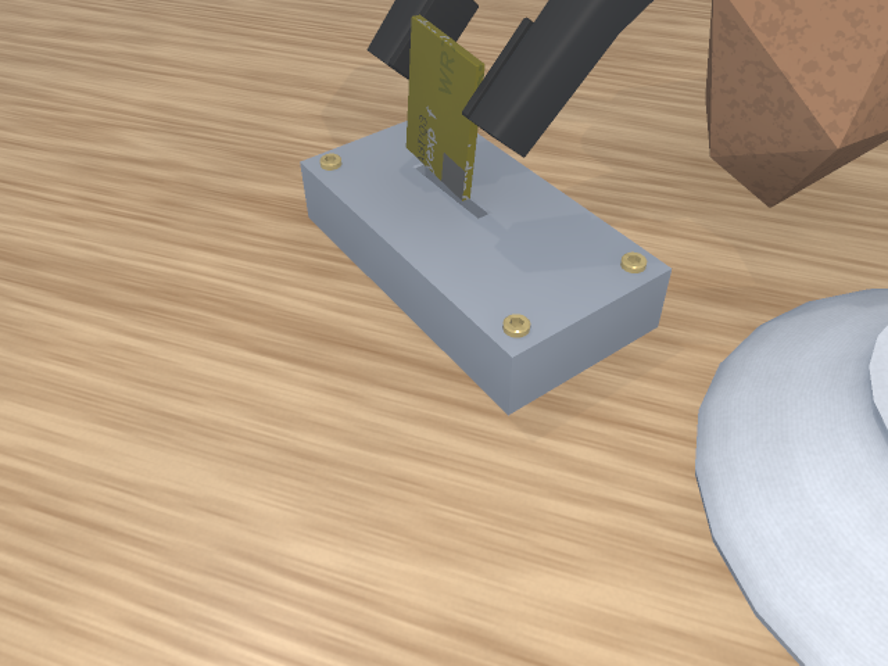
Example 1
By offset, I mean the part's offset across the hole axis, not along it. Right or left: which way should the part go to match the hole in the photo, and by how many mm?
Right, 3 mm
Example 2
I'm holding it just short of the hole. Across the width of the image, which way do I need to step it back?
To the right.
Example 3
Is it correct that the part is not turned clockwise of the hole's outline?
No
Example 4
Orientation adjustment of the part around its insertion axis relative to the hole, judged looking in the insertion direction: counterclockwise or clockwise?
counterclockwise
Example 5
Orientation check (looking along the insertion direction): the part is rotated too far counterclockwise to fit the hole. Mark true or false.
False
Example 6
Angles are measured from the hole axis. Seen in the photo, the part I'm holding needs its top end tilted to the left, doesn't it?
Yes
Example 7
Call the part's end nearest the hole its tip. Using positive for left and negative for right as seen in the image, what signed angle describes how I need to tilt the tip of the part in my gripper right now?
-5°
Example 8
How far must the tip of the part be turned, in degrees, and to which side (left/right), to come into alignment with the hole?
5 degrees, right
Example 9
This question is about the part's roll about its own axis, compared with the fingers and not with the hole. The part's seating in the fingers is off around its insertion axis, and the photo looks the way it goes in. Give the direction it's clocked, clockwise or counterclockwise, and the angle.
clockwise, 3°
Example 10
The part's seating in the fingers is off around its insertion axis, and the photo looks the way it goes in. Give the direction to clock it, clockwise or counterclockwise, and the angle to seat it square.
counterclockwise, 3°
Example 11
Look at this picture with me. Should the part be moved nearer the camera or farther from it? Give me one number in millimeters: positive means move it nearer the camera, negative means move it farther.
+1 mm
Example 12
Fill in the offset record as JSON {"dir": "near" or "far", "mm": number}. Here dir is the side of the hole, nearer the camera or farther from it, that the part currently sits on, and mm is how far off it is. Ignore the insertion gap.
{"dir": "far", "mm": 1}
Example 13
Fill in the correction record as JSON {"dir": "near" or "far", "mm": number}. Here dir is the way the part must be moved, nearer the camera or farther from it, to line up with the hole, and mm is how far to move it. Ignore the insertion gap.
{"dir": "near", "mm": 1}
